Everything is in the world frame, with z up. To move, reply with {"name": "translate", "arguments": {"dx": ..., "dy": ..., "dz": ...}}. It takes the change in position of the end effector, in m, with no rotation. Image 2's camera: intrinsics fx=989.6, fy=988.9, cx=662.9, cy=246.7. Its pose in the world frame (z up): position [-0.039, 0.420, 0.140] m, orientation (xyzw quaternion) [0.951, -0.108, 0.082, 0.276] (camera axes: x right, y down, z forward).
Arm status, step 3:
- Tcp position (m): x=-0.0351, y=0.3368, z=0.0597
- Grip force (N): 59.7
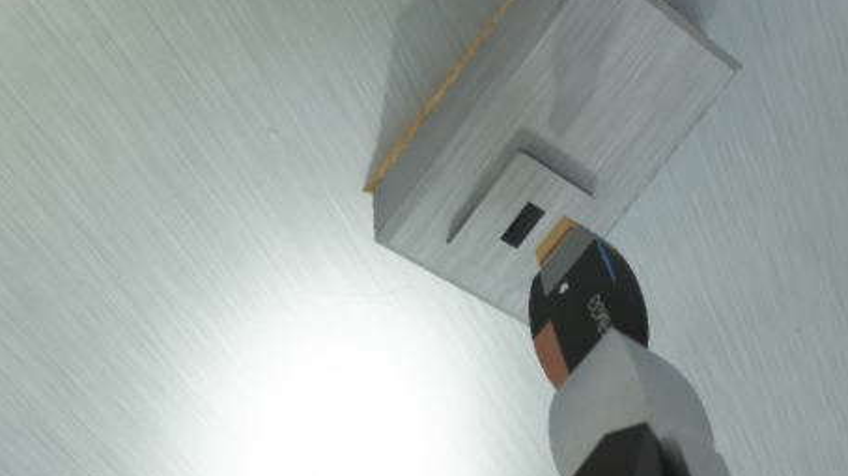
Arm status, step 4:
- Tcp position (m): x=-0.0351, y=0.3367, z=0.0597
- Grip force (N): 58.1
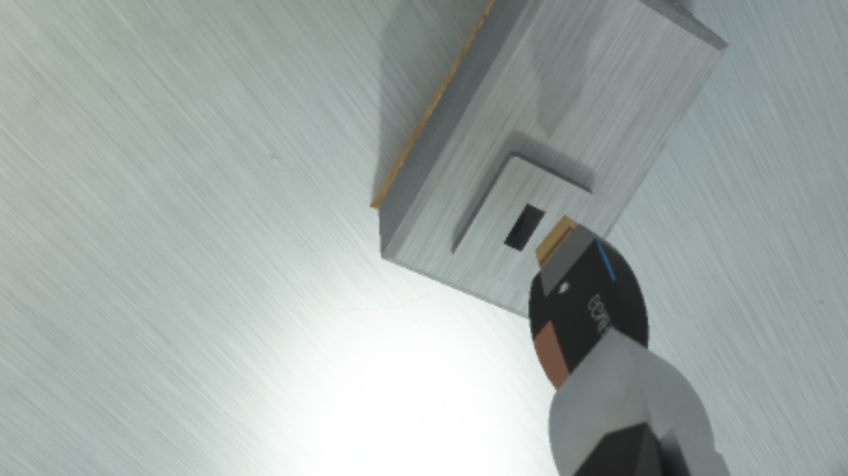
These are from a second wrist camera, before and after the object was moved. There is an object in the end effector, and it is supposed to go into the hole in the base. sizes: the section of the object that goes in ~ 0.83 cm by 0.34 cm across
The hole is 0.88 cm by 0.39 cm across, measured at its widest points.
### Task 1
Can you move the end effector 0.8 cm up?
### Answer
{"name": "translate", "arguments": {"dx": 0.0000, "dy": 0.0000, "dz": 0.0080}}
